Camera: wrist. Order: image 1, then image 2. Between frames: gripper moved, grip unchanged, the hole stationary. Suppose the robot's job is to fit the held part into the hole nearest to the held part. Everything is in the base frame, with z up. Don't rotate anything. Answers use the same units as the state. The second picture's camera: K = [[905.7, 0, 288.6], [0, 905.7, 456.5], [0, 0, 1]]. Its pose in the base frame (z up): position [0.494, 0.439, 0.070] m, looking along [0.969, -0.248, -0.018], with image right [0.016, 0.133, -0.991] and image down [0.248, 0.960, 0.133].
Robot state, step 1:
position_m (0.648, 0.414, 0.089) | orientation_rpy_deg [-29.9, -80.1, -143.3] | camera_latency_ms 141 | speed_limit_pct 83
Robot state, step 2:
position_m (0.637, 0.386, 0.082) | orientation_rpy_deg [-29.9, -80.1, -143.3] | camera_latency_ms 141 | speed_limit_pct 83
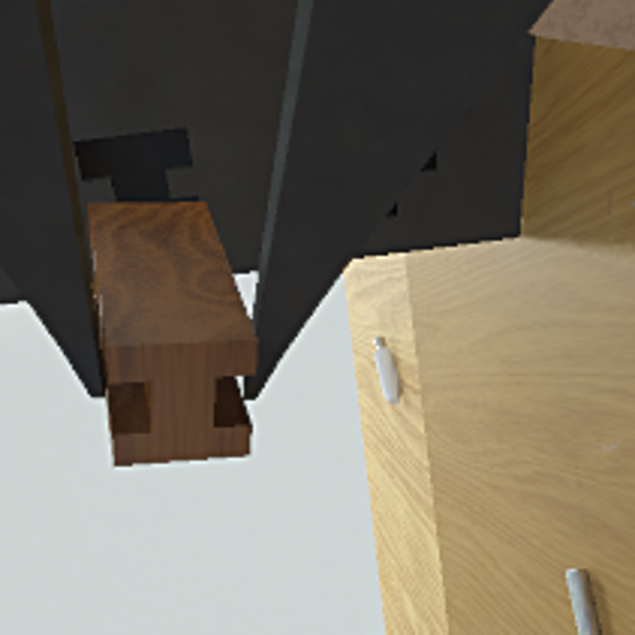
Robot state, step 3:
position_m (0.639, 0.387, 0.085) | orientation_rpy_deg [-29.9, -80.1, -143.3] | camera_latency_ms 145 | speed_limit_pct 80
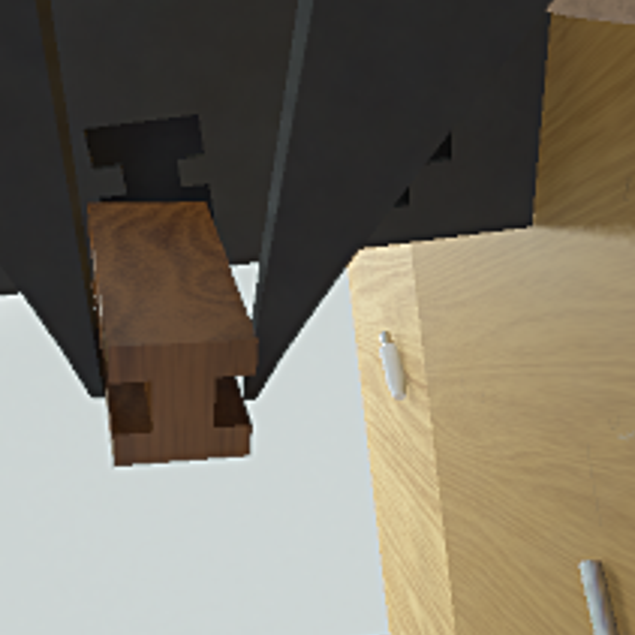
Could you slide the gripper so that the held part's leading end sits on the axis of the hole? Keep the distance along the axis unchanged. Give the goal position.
(0.638, 0.386, 0.085)
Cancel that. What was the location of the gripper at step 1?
(0.648, 0.414, 0.089)
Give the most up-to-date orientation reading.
[-29.9, -80.1, -143.3]
